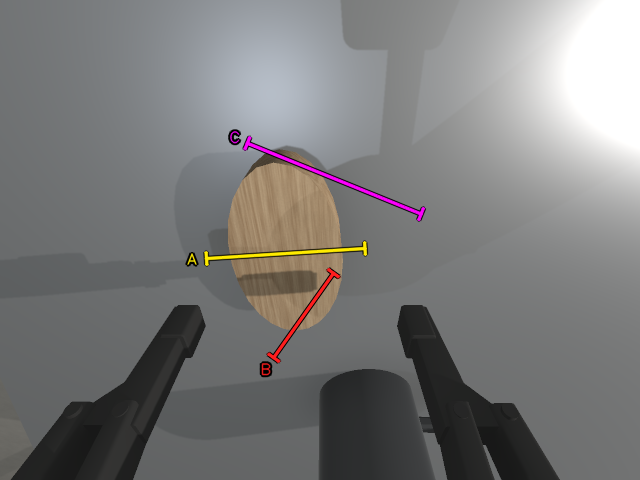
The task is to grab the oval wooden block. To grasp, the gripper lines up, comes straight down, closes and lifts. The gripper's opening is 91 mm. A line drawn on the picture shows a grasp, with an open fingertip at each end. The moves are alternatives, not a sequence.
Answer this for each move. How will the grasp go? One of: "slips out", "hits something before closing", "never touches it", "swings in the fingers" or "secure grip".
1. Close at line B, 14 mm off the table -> hits something before closing
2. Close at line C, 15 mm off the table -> slips out
